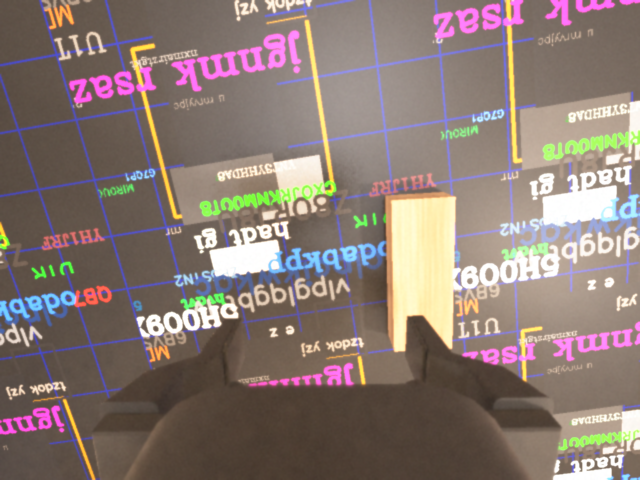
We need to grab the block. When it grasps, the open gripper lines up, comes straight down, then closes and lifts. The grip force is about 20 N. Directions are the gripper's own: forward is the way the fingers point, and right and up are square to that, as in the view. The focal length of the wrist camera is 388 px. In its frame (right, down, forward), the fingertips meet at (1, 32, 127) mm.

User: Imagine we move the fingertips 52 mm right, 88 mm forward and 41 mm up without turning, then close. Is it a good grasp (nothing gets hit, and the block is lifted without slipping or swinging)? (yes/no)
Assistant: no
